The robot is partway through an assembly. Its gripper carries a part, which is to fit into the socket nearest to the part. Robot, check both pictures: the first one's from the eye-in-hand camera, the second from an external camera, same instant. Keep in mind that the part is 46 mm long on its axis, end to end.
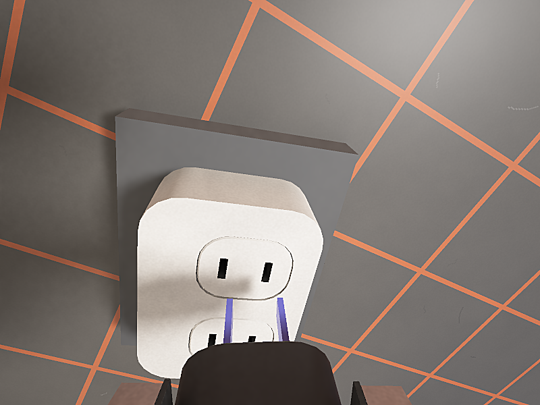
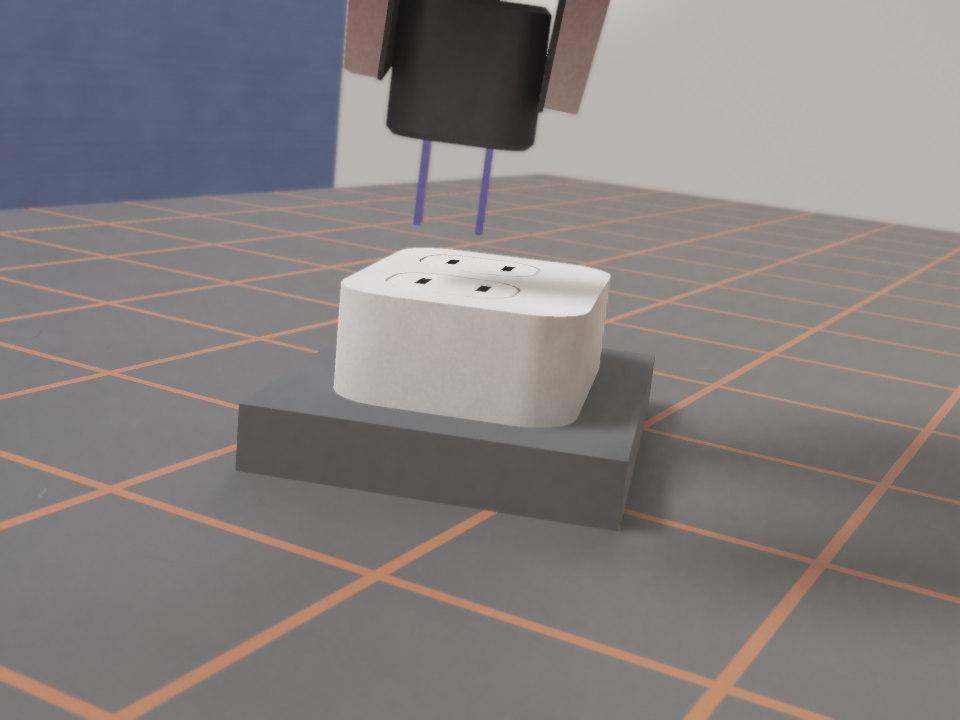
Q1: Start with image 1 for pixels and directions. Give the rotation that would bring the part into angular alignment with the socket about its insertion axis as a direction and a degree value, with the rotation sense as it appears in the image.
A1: clockwise 9 deg
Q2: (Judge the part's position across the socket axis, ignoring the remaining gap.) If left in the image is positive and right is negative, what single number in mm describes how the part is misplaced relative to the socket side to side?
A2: -2 mm
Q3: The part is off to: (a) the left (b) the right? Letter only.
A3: b
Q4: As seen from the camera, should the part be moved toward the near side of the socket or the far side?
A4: near
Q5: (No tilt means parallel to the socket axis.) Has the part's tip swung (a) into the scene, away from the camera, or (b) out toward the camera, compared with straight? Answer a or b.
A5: a
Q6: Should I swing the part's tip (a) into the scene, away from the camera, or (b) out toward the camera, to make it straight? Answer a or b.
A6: b
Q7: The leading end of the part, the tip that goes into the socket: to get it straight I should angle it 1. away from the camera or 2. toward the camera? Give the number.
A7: 2
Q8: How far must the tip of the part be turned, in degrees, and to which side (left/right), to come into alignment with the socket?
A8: 2 degrees, left
